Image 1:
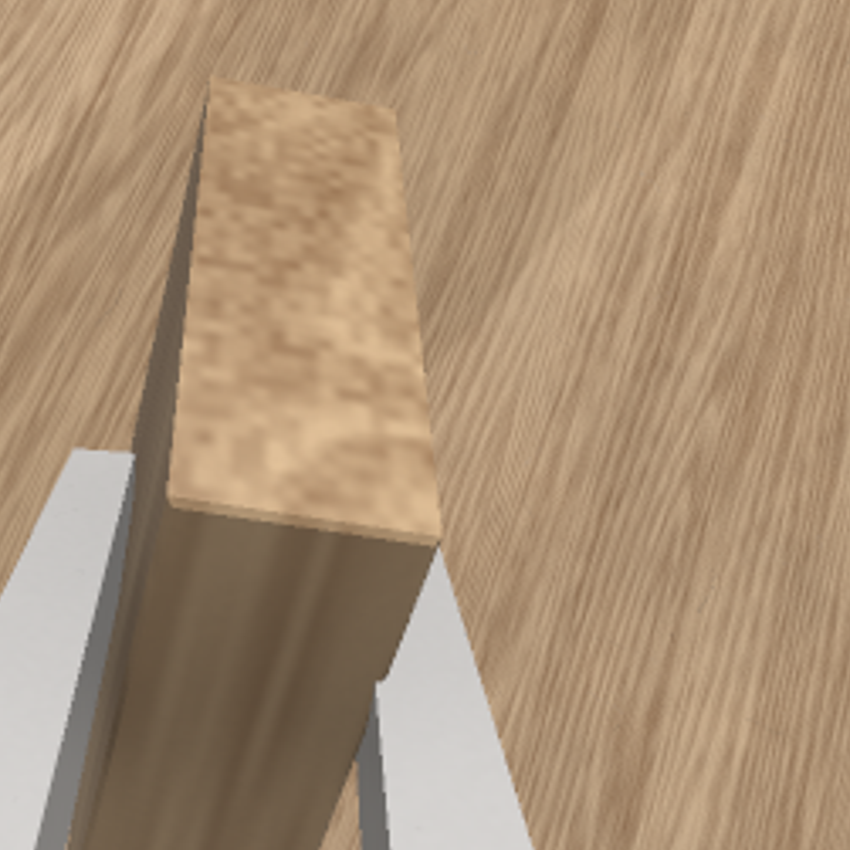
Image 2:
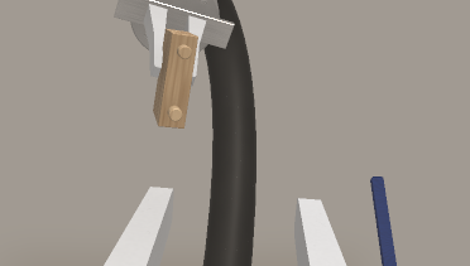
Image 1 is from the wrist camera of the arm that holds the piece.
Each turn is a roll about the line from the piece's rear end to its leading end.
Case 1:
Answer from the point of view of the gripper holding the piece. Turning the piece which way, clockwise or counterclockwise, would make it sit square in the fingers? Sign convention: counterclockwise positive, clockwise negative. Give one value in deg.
8

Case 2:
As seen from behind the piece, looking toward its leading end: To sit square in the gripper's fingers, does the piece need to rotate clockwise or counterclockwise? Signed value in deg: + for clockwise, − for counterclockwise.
-8

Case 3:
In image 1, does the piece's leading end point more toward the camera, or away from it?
Away
